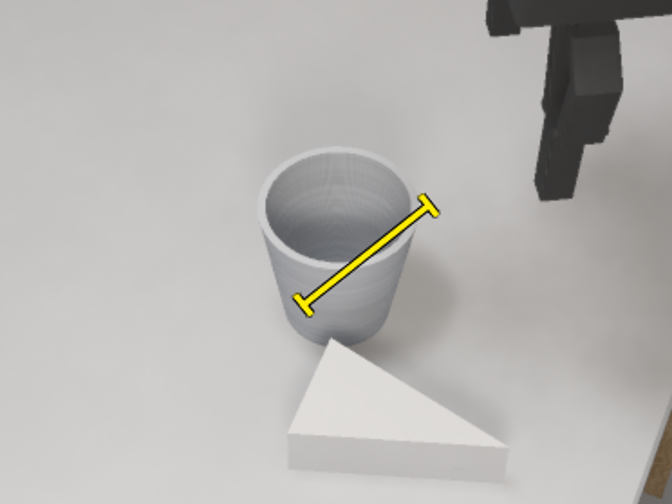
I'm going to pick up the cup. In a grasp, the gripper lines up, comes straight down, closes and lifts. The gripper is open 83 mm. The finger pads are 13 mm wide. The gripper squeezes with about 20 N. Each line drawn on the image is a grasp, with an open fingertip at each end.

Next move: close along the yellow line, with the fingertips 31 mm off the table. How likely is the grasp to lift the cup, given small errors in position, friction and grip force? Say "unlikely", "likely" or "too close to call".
unlikely
